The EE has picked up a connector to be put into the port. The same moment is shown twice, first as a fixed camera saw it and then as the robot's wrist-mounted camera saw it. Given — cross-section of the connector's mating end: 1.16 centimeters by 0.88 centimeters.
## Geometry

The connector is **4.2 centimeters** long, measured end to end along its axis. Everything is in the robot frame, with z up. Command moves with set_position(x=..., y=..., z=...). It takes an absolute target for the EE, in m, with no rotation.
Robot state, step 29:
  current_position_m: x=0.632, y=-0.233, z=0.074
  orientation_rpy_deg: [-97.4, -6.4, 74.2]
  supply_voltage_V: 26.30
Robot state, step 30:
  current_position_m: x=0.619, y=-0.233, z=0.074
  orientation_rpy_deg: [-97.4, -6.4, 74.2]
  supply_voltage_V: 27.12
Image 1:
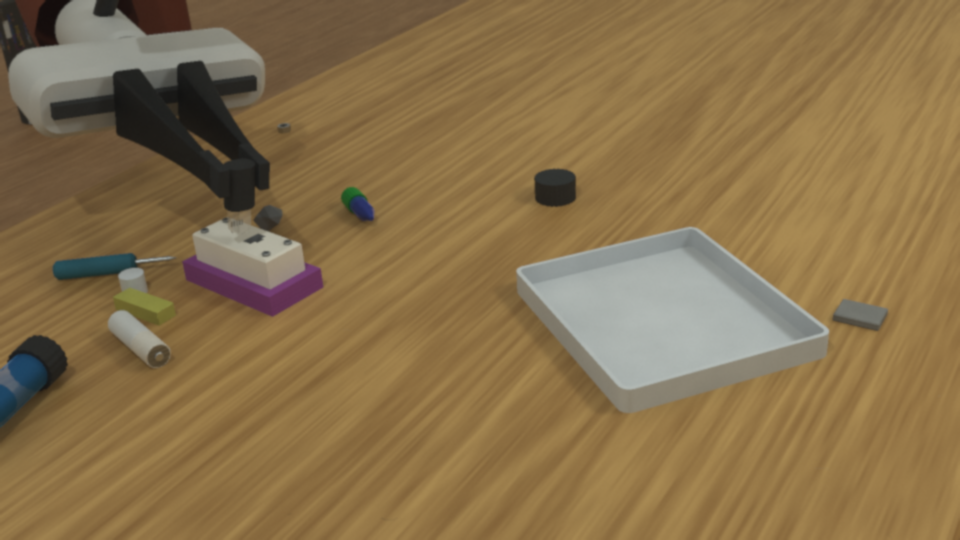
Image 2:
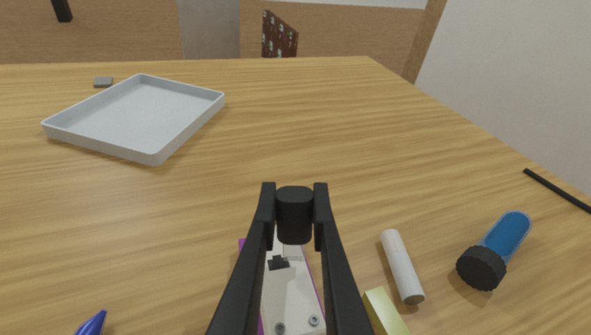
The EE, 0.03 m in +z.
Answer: set_position(x=0.619, y=-0.233, z=0.104)

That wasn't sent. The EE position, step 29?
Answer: x=0.632, y=-0.233, z=0.074
